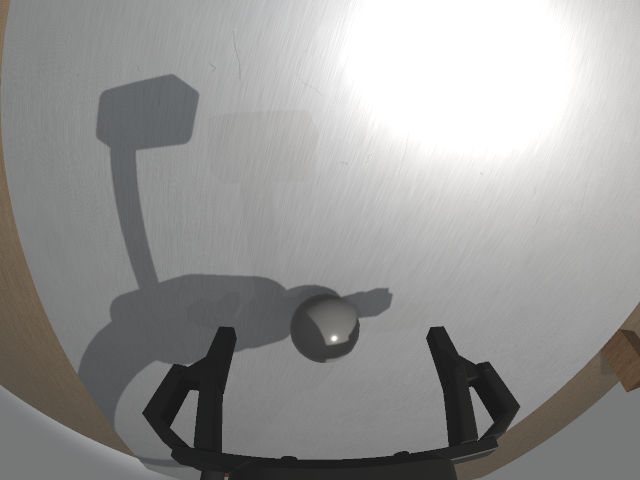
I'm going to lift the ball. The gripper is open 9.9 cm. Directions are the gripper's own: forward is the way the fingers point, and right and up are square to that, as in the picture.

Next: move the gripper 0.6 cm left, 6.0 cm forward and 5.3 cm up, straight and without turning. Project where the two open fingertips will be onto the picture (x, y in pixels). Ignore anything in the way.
[236, 190] and [407, 192]

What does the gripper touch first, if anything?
The table

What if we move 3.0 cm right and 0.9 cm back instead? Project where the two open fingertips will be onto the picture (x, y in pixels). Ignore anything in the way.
[292, 350] and [482, 340]

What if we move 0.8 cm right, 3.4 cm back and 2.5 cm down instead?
[249, 415] and [445, 408]
